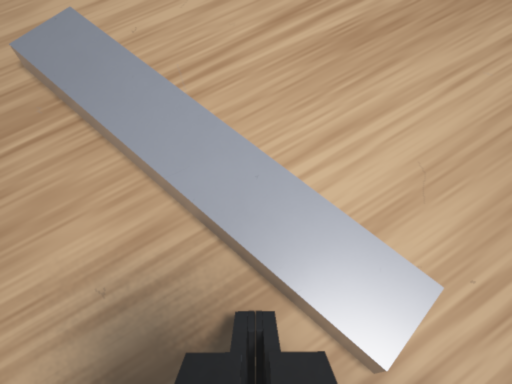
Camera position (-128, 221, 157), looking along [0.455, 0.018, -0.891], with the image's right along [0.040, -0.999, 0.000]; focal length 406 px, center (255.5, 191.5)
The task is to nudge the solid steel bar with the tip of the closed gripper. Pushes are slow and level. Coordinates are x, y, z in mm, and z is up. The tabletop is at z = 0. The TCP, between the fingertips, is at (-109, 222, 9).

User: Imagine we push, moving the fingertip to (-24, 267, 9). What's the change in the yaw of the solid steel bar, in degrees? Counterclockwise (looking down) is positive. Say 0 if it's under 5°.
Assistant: 0

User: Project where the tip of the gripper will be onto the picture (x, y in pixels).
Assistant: (162, 131)
